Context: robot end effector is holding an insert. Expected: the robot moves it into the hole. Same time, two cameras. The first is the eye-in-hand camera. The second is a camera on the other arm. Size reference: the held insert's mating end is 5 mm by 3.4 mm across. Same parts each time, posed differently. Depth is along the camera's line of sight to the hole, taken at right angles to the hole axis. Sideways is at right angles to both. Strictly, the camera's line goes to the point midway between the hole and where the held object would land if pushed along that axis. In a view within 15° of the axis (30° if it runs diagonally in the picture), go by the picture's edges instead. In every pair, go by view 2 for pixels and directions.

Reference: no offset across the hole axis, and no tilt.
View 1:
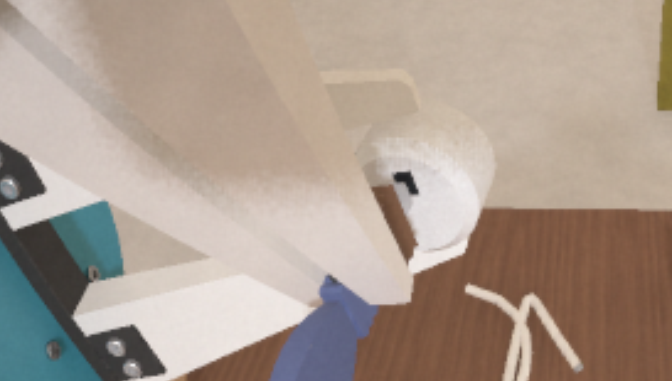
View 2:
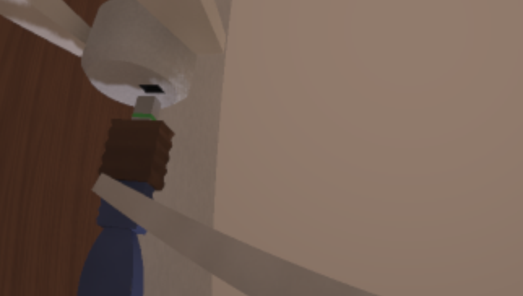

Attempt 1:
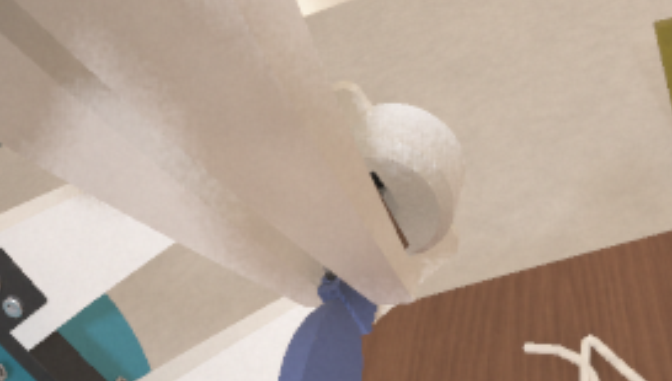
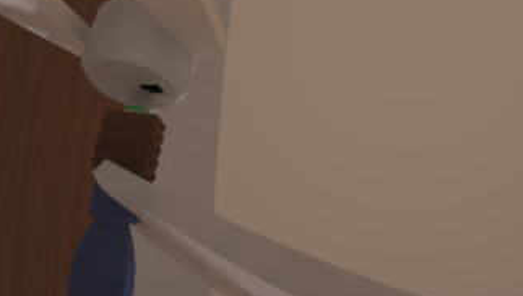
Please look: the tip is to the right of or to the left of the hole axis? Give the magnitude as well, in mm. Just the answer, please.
2.2 mm left
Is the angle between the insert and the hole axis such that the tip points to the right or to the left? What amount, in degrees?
0°

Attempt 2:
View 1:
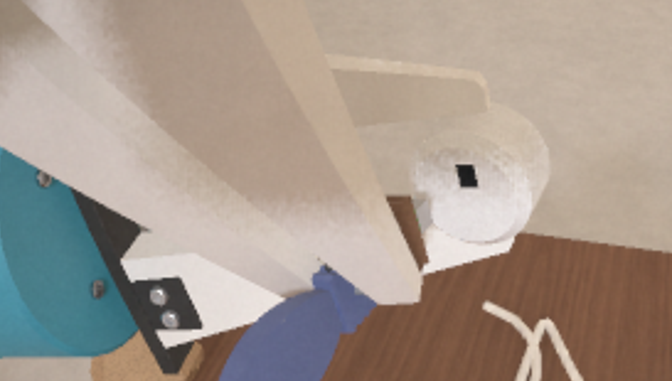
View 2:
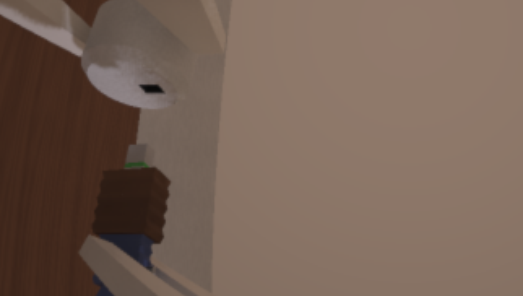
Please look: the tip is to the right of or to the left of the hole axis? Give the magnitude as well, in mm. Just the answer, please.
1.0 mm right
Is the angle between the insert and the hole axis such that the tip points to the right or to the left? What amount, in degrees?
1° left

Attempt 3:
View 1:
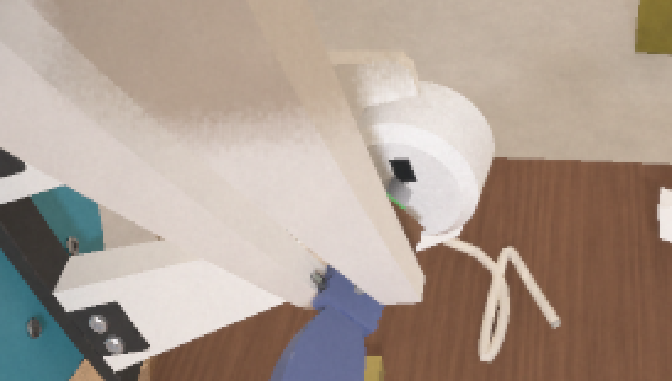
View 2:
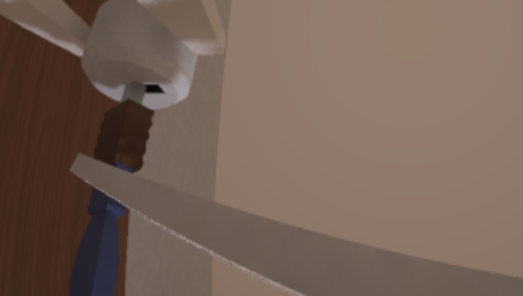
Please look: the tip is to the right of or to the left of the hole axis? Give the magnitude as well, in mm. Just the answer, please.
4.1 mm left
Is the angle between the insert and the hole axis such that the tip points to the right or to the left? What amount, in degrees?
0°

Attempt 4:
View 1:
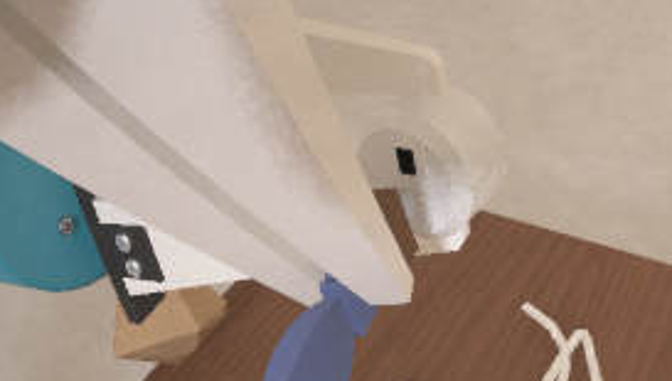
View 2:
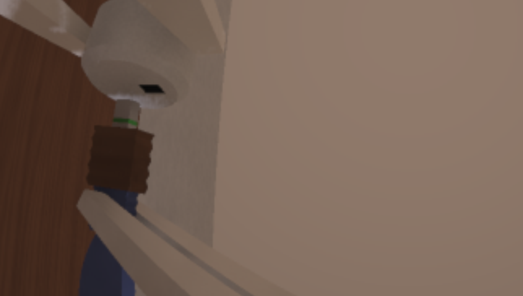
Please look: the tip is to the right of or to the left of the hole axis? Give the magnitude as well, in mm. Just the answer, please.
4.9 mm left
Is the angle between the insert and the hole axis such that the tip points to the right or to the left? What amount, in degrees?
5° left

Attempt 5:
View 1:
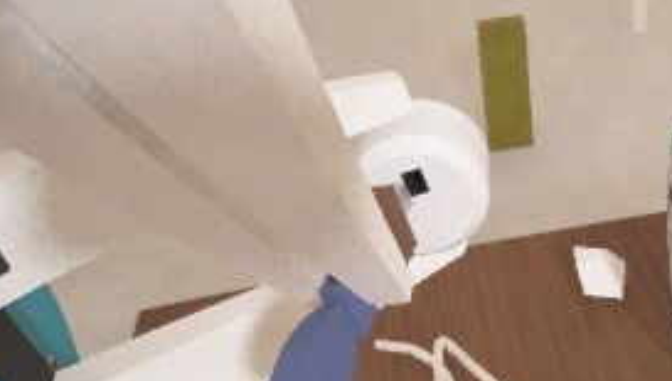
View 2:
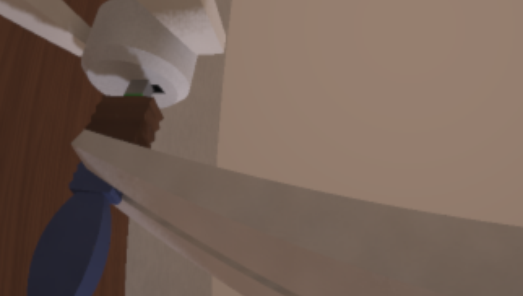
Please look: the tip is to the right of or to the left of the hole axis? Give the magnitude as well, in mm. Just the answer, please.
2.5 mm left
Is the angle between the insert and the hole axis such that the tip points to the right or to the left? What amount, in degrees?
8° right
